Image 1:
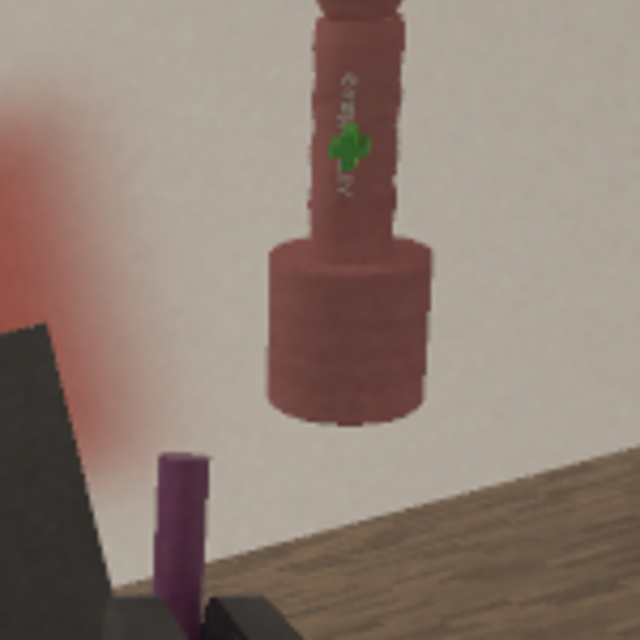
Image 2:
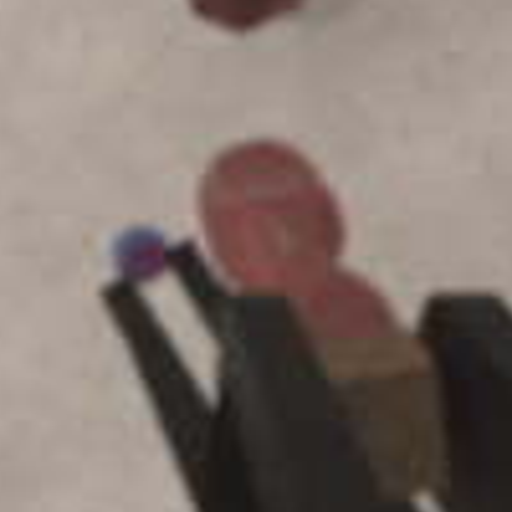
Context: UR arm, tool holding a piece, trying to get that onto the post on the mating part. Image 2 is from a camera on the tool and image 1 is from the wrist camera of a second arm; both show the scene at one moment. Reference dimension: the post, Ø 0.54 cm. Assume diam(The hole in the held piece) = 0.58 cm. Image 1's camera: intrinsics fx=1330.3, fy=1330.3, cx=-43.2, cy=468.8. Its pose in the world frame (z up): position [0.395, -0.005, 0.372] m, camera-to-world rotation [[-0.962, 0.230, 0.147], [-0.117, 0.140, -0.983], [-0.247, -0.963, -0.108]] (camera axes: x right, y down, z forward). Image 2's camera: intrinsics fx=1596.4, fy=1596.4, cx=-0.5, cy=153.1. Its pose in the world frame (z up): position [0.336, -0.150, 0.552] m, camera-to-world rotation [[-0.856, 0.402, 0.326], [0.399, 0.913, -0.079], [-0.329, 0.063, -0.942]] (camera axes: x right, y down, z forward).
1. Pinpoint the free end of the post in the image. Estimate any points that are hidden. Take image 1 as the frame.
(184, 456)
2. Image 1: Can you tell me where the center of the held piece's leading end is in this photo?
(344, 398)
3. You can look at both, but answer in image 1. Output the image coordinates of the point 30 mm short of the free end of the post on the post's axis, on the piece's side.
(199, 165)
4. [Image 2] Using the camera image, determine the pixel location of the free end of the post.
(144, 261)
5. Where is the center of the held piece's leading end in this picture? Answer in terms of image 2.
(259, 199)
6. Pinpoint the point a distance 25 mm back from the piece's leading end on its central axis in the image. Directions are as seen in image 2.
(288, 259)
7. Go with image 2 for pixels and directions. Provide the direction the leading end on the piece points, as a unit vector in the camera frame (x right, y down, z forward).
[0.03, -0.23, 0.97]
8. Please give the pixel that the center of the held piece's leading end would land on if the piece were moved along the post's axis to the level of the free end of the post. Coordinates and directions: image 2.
(255, 200)
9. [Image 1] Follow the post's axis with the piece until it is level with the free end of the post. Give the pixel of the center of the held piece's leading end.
(339, 460)
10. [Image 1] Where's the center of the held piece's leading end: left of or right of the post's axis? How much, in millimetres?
Right, 16.0 mm
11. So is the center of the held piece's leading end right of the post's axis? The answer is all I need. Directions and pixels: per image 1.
Yes
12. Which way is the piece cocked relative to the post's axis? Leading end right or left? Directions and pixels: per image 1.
Right
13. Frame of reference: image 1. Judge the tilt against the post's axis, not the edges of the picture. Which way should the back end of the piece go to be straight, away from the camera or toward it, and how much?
Away from the camera, 16 degrees.
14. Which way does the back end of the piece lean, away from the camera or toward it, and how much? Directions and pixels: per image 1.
Toward the camera, 16 degrees.
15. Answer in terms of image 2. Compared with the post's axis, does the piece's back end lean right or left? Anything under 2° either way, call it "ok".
Right
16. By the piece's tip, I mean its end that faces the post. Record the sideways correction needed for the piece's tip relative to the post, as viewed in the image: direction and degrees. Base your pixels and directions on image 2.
Right, 3°
